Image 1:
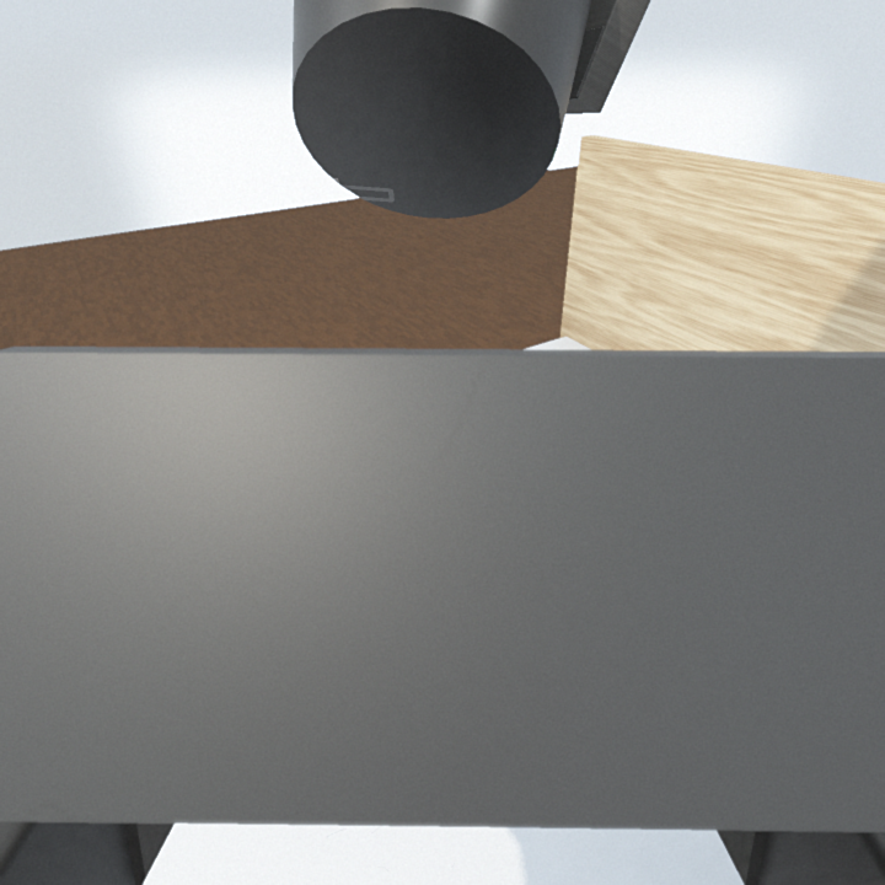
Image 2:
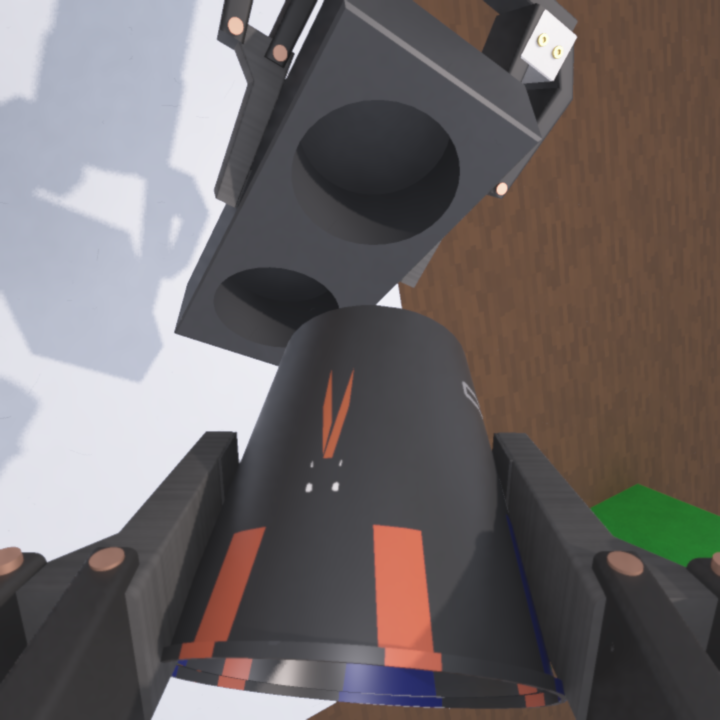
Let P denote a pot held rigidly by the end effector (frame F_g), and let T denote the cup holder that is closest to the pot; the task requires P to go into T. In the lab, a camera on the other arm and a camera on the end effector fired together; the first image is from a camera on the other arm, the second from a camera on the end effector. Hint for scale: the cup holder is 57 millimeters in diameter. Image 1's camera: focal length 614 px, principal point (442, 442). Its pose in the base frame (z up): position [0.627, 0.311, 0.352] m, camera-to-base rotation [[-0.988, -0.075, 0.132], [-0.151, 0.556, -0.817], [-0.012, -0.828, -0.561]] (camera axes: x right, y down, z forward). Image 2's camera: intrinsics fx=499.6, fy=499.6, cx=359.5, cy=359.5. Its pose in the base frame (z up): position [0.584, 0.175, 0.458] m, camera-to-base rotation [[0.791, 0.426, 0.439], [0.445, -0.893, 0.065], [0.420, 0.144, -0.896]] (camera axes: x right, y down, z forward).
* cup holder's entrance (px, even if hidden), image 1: (448, 475)
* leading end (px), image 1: (426, 134)
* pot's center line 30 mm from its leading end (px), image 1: (441, 14)
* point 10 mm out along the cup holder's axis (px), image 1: (448, 410)
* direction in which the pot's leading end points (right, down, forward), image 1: [-0.09, 0.96, -0.28]
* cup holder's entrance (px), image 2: (375, 182)
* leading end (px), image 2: (374, 367)
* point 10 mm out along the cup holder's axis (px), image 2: (375, 201)
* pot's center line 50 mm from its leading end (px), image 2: (364, 550)
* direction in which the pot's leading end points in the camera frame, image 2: [0.06, -0.79, 0.61]
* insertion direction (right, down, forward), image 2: [0.01, -0.83, 0.56]
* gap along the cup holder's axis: 69.0 mm
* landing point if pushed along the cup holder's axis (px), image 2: (373, 205)
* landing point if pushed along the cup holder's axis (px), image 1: (418, 489)
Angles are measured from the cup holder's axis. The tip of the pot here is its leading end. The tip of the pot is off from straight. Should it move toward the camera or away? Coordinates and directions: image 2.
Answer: toward
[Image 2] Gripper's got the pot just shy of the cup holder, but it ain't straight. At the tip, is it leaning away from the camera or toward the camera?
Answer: Away
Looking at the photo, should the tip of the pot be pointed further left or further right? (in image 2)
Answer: It should be pointed further left.
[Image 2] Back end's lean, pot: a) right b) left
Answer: b
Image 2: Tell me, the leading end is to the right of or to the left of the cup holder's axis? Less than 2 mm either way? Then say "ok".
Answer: ok
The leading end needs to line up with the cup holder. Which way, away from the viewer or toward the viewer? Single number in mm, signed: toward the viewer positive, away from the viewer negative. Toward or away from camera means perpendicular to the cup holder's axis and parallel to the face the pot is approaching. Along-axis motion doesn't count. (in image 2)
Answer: 9.5
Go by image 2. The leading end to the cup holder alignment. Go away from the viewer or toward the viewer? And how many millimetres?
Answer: toward, 9.5 mm
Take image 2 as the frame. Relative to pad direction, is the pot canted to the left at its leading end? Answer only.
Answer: no
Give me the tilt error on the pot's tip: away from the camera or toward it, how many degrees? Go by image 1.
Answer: Away from the camera, 2°
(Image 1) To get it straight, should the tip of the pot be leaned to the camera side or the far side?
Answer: Lean it 2° to the camera side.
